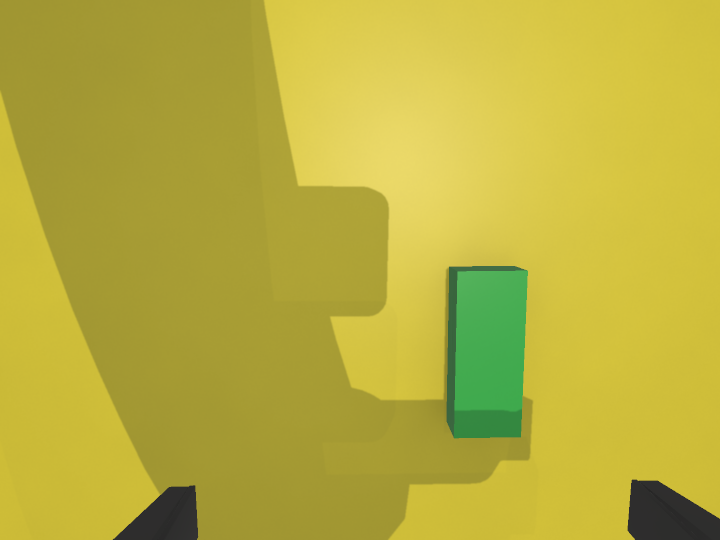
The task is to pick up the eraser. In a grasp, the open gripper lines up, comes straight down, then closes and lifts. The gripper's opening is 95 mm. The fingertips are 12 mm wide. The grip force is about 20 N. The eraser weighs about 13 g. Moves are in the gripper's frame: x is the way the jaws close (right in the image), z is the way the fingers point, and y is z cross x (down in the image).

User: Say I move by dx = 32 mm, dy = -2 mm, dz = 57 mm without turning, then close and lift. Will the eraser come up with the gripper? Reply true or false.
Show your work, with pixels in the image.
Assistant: Open fingertips: (348, 394) and (622, 392)
Their height above the table: 7 mm
Way in: clear.
The fingers overlap it by 5 mm from their tips.
Width at the pads: 22 mm
Once gripped, the pads press on it head-on.
Weight: about 13 g
Center of mass: (484, 350), 15 mm horizontally from the middle of where it's gripped
The pads can hold that.
Answer: true

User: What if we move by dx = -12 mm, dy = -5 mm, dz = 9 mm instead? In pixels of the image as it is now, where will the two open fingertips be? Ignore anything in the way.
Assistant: (156, 468) and (557, 463)

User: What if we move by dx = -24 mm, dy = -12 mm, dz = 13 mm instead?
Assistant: (113, 429) and (502, 425)

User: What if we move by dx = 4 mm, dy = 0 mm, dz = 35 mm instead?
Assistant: (251, 432) and (572, 429)

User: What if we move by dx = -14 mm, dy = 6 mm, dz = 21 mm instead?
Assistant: (173, 480) and (527, 476)
